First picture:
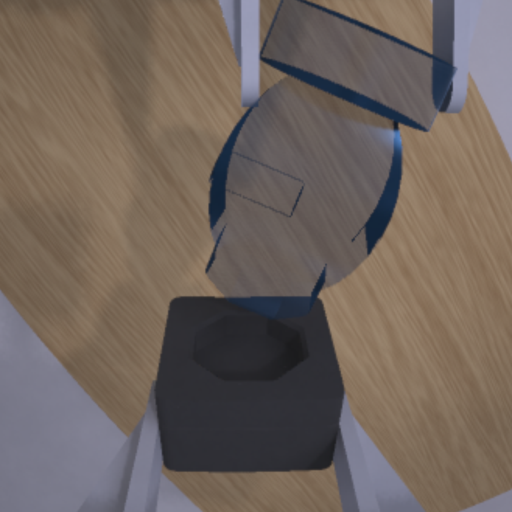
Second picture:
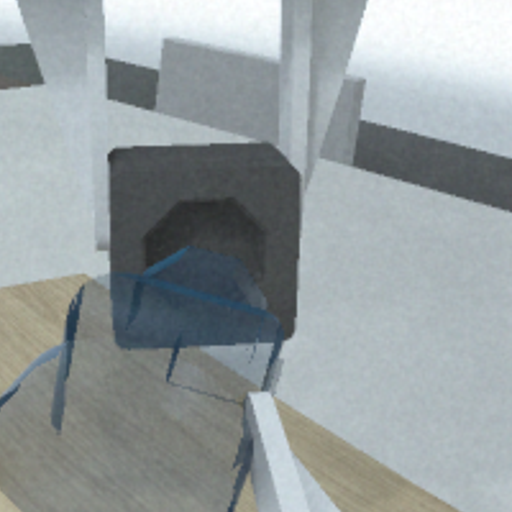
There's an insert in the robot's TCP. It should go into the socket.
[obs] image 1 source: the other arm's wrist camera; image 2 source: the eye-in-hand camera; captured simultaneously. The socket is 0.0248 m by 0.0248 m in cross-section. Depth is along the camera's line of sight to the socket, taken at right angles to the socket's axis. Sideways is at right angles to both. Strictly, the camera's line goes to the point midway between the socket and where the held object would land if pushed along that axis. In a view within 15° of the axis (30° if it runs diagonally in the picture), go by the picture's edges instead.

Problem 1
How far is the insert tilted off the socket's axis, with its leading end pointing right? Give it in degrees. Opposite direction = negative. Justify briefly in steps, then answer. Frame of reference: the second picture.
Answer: Leading end at (203, 306)
50 mm back along its center line: (125, 437)
If it were straight, that would be at (248, 437)
The difference has a component of 115.2 px left
At about 6.91 px/mm, that's 115.2 / 6.91 = 16.7 mm
Its rear end leans asin(16.7 / 50) = 20° that way, so its leading end points right
Answer: 20
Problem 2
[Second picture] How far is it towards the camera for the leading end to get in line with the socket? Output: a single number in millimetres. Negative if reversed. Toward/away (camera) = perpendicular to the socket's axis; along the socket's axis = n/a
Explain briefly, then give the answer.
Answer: The second picture: leading end at (203, 306), socket at (206, 260)
The first picture: leading end at (258, 286), socket at (248, 342)
Let g be the gap along the axis, d the offset away from the second picture's camera, and s the offset to the right in the second picture
s ≈ -3.7 mm
In the second picture it looks 8.0 mm out along the axis: 0.36 g + 0.93 d + 0.03 s = 8.0
In the first picture it looks 12.7 mm out along the axis: 0.79 g + 0.57 d - 0.22 s = 12.7
Solving: g = 12.1 mm, d = 4.0 mm
Answer: 4.0
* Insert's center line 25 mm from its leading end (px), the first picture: (302, 188)
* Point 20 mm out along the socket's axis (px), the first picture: (249, 266)
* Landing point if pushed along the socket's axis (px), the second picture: (196, 283)
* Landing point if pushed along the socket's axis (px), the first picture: (257, 329)
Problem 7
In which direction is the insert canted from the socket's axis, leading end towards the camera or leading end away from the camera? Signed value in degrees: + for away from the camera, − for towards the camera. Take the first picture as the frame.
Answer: -2
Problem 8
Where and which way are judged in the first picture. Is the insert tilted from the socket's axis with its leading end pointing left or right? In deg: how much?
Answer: 20° left
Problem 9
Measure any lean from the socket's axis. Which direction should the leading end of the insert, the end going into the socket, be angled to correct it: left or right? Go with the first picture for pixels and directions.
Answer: right
